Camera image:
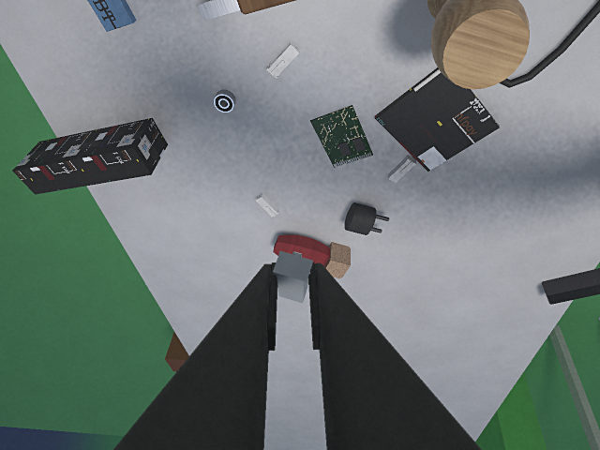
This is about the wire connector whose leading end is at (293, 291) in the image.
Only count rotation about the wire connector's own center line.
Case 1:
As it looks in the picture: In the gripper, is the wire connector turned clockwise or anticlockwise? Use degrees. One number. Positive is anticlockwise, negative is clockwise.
-18
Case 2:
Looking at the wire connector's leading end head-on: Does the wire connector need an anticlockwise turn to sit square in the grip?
no
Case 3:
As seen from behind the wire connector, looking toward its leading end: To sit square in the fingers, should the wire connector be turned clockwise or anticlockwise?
anticlockwise
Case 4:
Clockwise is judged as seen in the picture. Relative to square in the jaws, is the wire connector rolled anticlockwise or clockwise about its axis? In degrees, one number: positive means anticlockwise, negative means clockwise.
-18
